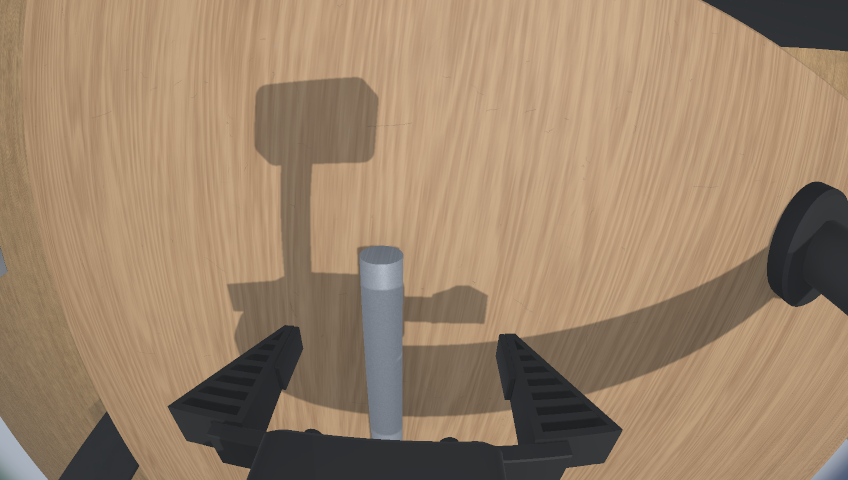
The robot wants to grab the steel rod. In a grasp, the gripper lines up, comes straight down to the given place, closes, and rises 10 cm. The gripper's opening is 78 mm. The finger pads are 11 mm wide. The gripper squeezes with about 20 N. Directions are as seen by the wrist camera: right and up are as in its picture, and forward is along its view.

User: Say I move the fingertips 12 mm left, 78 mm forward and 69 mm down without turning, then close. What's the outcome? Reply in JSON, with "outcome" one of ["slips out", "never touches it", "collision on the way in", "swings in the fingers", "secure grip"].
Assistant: {"outcome": "secure grip"}
